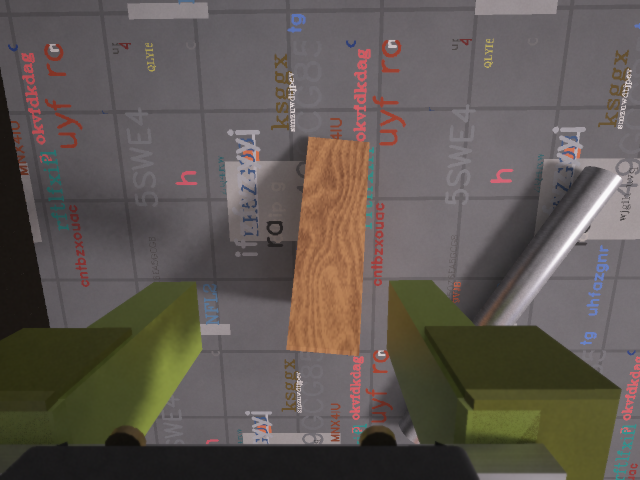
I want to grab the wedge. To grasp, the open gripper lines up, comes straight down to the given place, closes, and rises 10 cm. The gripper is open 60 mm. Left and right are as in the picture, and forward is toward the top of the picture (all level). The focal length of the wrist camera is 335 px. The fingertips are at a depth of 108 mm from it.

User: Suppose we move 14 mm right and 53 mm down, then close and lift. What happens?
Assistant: It's held firmly, and lifts cleanly.

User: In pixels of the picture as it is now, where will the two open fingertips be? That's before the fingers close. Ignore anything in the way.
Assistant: [268, 266] and [395, 265]

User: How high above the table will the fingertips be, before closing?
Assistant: 21 mm

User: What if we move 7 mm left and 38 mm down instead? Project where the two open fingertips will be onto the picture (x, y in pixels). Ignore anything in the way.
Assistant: [215, 276] and [353, 275]

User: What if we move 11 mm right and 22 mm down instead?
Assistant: [249, 290] and [405, 289]

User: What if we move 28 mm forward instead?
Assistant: [193, 228] and [390, 227]
